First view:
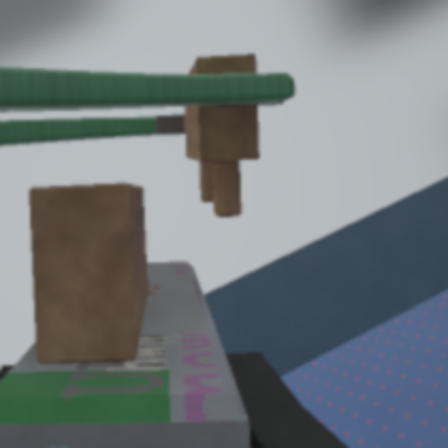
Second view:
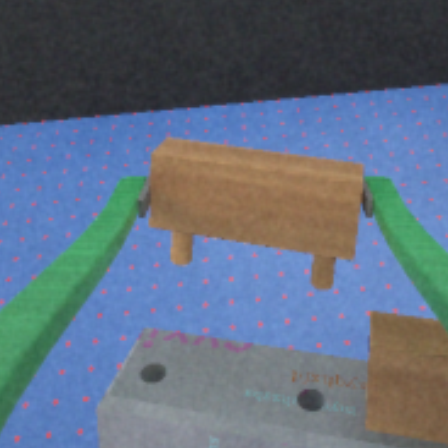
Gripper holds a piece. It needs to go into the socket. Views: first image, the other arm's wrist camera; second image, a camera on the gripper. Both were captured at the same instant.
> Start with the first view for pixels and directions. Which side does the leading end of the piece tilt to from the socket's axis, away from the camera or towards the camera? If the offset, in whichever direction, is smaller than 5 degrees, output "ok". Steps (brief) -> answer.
If it were straight, the piece would be seen about 88° from end-on
It's seen about 85° from end-on
Its tail end leans 88 - 85 = 3° towards the camera, so its leading end points away from the camera
Answer: ok
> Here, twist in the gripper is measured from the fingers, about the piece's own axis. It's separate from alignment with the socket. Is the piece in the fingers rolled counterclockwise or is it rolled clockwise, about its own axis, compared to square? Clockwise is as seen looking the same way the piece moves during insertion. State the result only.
Clockwise
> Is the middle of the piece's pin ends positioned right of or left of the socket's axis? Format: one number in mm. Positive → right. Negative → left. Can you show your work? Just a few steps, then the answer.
Leading end at (218, 208), socket at (127, 274)
Gap along the axis ≈ 15.6 mm
Pushed straight in, it lands at (221, 271)
Its miss has a component of 94.1 px right
Scale that way ≈ 4.08 px/mm
Offset = 94.1 / 4.08 = 23.1 mm
Answer: 23.1
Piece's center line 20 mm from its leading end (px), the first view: (215, 126)
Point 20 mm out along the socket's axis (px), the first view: (124, 194)
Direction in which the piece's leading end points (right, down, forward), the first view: [0.05, 1.00, 0.06]
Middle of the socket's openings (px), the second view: (230, 386)
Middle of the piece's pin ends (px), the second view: (250, 272)
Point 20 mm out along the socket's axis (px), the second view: (229, 312)
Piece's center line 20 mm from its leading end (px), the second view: (254, 205)
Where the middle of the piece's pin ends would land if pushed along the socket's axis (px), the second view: (250, 322)
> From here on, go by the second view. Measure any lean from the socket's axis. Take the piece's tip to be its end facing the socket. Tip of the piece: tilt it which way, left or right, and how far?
4° to the right
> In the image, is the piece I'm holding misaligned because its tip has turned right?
No
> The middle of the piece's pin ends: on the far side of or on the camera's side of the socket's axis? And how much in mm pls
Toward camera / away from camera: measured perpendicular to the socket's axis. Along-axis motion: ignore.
22.4 mm to the far side
